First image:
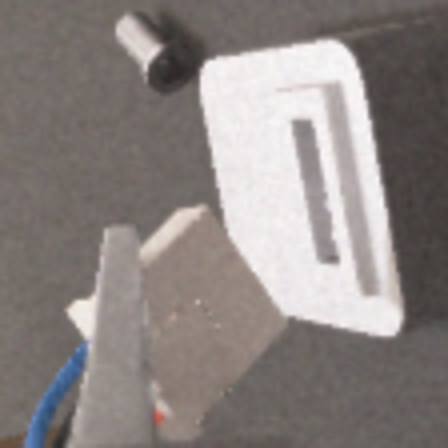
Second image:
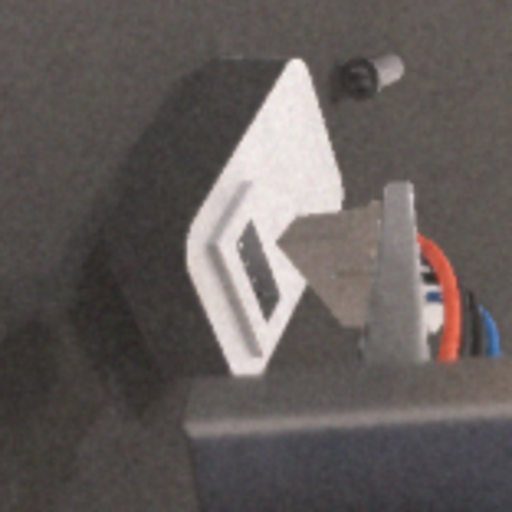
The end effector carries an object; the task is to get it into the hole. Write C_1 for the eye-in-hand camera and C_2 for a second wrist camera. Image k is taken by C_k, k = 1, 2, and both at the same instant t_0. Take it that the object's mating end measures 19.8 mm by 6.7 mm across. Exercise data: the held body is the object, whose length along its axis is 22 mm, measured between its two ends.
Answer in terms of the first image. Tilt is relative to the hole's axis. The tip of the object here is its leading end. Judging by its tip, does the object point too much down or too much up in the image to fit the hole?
up
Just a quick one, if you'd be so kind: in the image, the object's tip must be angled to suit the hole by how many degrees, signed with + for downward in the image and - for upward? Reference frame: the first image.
+27.2°
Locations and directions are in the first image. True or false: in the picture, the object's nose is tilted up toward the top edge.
True
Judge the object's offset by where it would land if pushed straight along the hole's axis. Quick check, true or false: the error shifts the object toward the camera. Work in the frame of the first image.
True
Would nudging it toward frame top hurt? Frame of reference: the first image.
No
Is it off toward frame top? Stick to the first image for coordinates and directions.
No
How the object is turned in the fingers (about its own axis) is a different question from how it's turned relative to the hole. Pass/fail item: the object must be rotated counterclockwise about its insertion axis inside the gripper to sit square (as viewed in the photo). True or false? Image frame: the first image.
False
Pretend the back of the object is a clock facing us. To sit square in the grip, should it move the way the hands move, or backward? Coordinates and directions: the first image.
It should move the way the hands move, 22.4°.
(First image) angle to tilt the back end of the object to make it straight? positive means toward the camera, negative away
-11.8°
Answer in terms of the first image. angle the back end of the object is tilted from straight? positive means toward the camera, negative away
+11.8°
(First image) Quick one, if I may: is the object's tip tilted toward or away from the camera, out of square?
Away
